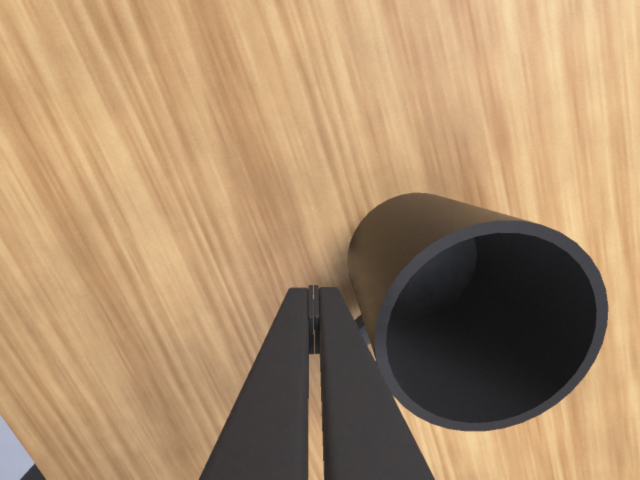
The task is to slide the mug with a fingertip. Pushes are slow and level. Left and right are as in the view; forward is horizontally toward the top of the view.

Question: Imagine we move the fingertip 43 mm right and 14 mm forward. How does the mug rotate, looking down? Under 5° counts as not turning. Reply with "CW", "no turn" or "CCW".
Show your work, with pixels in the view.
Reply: The push goes from (313, 302) to (436, 263).
In the view, it goes mostly right.
The center of mass is at (425, 291). Projected to the push's height, it's at (446, 316).
The push's line passes above the center of mass.
Pushing right, above the center of mass, turns it clockwise.
Answer: CW

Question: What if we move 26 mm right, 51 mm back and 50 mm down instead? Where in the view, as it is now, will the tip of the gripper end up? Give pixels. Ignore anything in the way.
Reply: (361, 348)

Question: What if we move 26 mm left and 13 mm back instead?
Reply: (244, 335)

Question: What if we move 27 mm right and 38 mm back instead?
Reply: (384, 392)

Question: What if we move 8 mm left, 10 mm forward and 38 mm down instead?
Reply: (296, 247)

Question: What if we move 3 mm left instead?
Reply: (304, 303)

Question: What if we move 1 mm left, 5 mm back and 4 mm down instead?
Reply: (309, 310)

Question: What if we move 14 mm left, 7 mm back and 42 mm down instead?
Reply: (285, 279)

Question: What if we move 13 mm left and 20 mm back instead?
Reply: (278, 352)
